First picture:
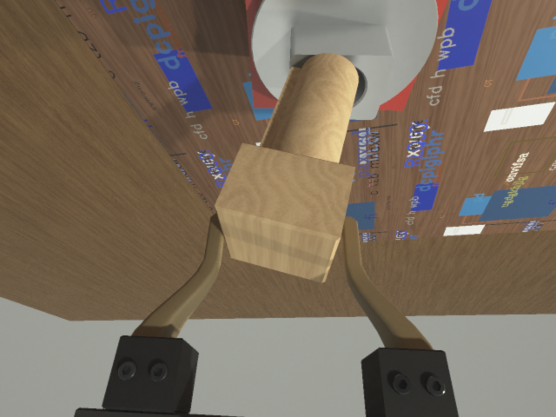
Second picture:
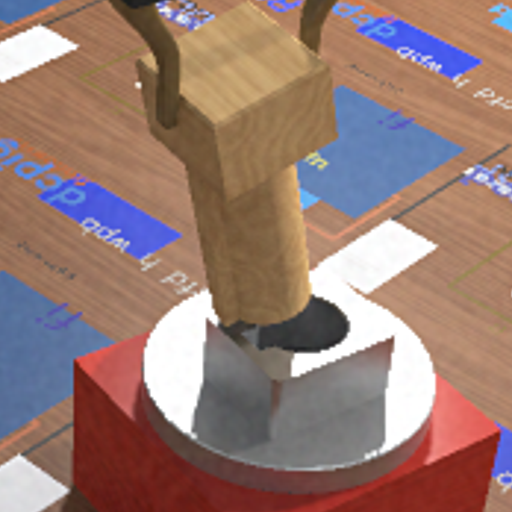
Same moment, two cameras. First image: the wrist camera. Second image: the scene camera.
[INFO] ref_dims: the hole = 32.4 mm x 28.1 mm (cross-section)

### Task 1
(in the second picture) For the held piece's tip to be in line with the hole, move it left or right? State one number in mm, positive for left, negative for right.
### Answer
-11.3
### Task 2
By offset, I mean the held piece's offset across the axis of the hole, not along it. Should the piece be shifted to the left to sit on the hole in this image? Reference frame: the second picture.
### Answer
No
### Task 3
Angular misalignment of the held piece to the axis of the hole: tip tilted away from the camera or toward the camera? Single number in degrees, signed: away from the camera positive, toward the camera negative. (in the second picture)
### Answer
9.6
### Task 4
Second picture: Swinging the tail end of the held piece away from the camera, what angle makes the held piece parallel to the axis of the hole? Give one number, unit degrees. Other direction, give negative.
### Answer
9.6
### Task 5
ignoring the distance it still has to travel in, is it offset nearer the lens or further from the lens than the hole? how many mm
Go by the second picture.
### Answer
further from the lens, 4.8 mm
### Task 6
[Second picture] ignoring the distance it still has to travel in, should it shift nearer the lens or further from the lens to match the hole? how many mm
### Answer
nearer the lens, 4.8 mm
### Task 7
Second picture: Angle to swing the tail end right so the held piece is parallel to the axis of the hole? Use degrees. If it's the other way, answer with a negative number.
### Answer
10.0
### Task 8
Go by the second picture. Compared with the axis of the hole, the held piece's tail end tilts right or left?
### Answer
left
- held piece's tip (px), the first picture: (328,79)
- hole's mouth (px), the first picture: (336,90)
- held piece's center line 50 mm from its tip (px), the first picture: (303,161)
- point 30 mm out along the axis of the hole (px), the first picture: (340,134)
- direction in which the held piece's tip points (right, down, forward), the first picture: [0.28, -0.82, 0.49]
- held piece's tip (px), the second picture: (267,292)
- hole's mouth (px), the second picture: (301,322)
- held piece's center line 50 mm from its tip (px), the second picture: (248,170)
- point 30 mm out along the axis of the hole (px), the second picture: (311,242)
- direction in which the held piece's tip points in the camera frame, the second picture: [0.08, 0.64, 0.77]
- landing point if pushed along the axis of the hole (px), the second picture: (266,308)
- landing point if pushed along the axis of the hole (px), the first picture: (328,70)
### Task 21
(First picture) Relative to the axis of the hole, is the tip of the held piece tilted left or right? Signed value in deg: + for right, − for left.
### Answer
13.7
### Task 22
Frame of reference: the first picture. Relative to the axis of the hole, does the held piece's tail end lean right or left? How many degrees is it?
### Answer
left, 13.7°
